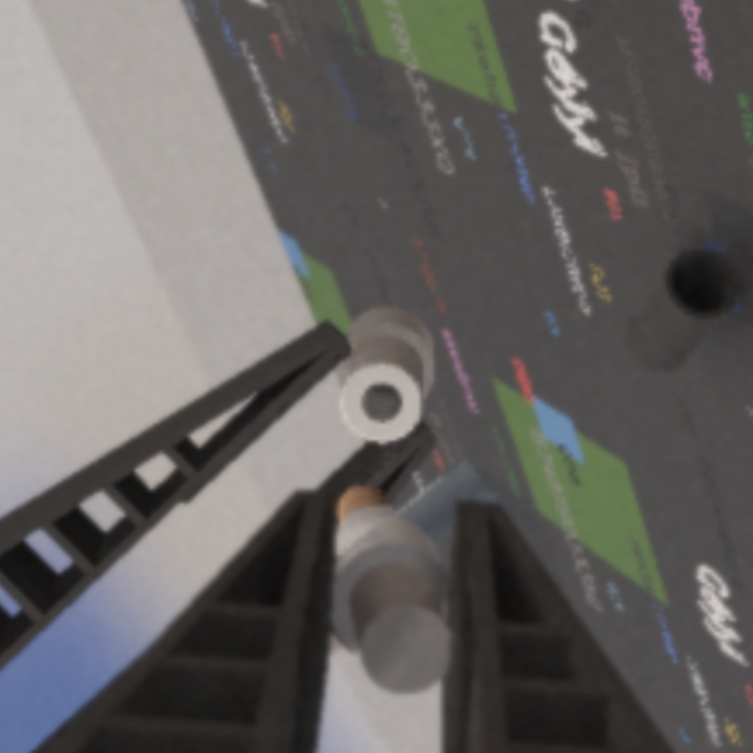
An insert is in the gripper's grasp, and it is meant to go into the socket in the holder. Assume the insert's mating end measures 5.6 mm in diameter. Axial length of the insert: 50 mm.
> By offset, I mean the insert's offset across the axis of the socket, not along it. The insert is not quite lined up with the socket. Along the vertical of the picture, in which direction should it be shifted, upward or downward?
Downward

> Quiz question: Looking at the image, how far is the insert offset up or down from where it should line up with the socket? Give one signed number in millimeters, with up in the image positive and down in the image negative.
+2.1 mm

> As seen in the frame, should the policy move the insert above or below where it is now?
Below

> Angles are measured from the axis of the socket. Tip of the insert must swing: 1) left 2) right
2

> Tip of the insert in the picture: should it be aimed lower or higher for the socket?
higher
